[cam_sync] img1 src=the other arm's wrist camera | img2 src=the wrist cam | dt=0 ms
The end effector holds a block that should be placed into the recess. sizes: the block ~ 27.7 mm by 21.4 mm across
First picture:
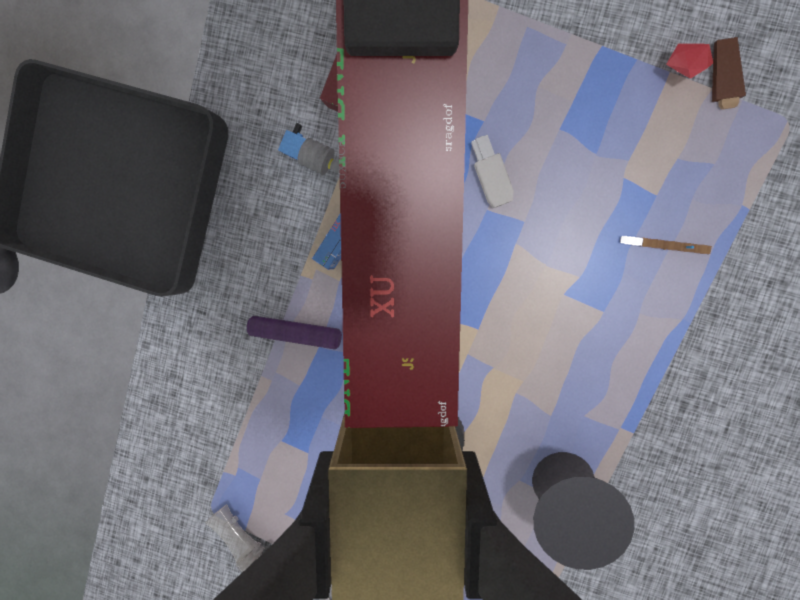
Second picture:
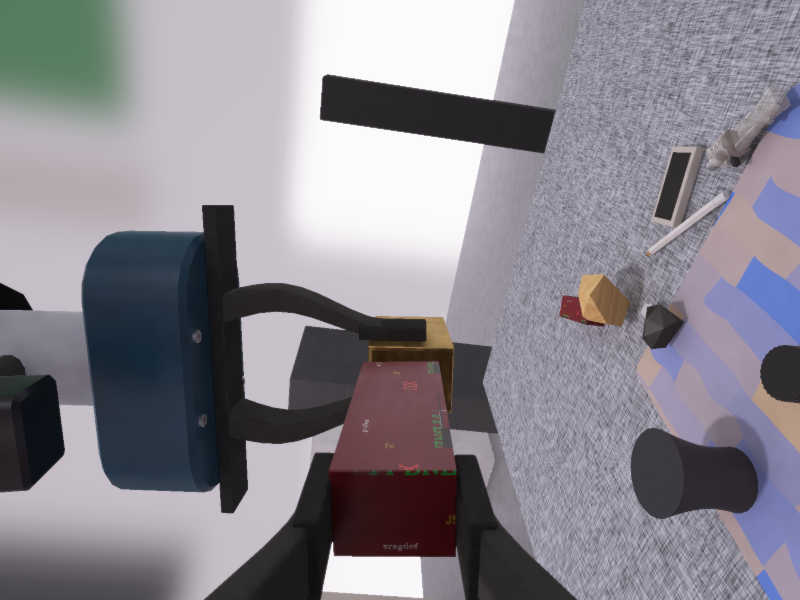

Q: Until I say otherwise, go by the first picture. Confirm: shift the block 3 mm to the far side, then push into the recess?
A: Yes. It's already straight, so go ahead.
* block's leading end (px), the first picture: [398, 400]
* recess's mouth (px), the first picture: [397, 431]
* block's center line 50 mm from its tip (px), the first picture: [399, 161]
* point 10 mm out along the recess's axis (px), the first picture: [397, 389]
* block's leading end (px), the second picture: [401, 388]
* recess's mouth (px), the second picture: [410, 380]
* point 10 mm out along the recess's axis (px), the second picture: [410, 389]
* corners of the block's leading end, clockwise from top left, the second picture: [363, 361], [438, 361], [438, 415], [365, 416]
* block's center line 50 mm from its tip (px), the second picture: [397, 455]
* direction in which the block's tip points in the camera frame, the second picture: [0.03, -0.20, 0.98]
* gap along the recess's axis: 9 mm
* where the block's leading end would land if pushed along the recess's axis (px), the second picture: [401, 380]
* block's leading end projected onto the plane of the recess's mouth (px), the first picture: [398, 438]
